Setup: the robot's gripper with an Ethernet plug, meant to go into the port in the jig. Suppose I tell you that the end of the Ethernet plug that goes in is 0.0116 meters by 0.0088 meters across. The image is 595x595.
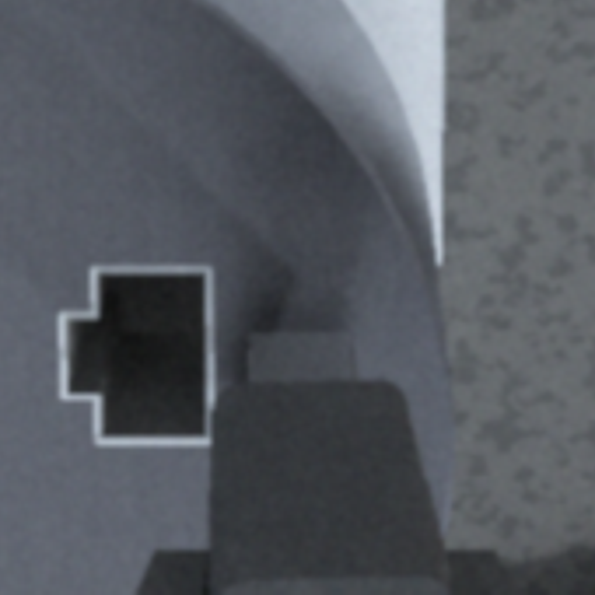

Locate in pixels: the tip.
[300, 417]
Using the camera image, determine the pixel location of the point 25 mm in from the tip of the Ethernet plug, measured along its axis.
[318, 585]
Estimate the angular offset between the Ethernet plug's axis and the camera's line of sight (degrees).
21 degrees
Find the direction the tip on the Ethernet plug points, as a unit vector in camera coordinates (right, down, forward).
[-0.05, -0.05, 1.00]
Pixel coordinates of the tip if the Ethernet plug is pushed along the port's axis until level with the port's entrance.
[301, 394]
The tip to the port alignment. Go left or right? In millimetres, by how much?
Left, 10.2 mm
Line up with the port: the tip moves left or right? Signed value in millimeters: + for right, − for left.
-10.2
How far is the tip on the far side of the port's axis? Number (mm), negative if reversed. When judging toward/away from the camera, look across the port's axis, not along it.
1.9
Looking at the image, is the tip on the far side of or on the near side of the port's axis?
Far side
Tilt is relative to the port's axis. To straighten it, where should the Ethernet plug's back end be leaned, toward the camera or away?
It should be leaned away from the camera.
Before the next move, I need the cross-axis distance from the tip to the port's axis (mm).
10.4 mm
